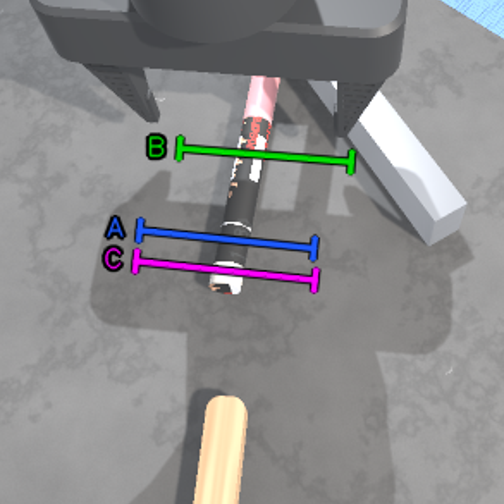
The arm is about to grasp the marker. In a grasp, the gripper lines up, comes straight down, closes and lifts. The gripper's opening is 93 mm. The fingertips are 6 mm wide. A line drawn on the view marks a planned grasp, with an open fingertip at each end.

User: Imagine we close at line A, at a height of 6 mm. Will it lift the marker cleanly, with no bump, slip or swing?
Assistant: Yes.
